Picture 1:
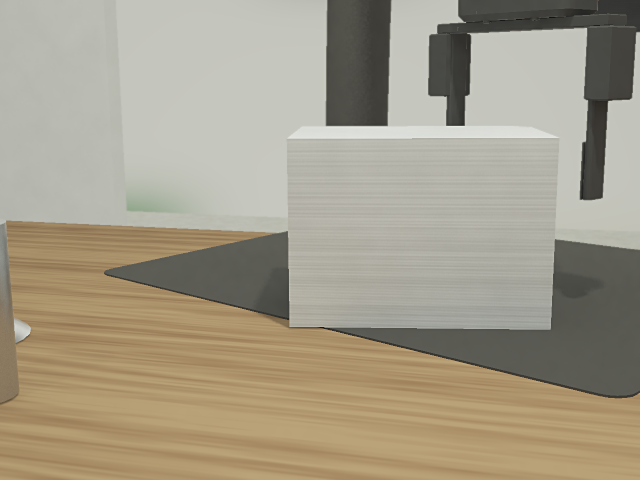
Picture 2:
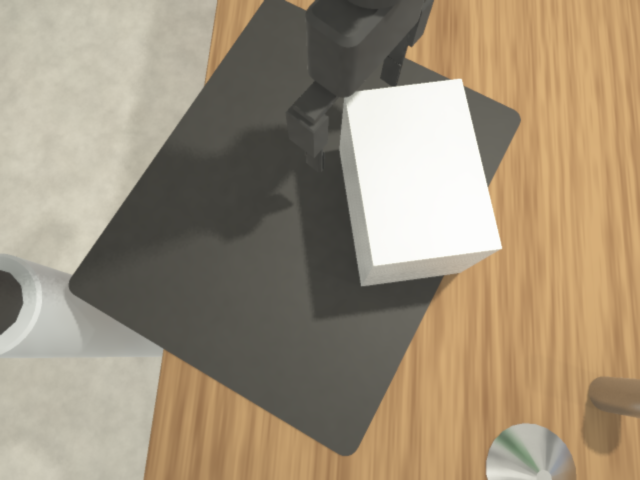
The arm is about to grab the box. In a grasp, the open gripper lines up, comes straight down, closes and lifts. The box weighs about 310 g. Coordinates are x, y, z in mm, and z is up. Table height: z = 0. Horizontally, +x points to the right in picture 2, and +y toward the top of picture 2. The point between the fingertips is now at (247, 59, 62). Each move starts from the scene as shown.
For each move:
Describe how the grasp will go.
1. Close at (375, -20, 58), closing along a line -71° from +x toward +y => The fingers miss it, and close on air.
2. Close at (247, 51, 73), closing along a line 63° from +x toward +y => It slips out as the fingers close.
